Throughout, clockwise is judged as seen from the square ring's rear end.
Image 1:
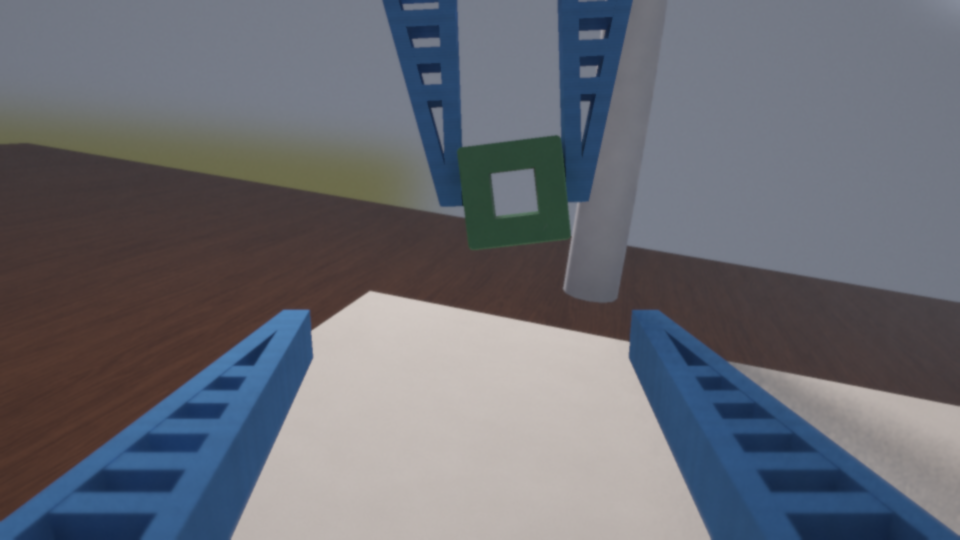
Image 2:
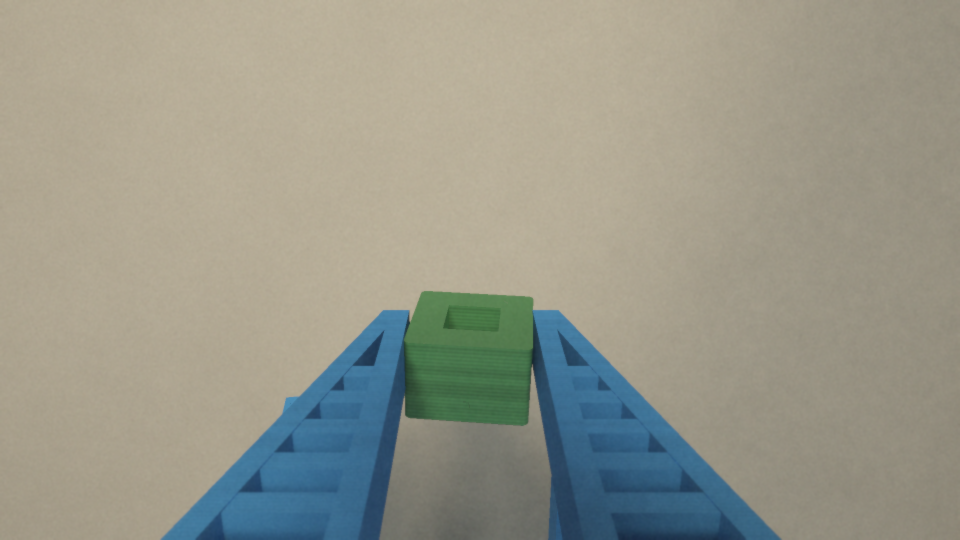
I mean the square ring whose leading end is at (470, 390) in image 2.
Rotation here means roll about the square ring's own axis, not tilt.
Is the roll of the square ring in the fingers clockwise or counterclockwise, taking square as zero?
Clockwise
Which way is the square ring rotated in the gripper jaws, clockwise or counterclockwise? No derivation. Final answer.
Clockwise
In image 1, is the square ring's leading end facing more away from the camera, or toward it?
Toward
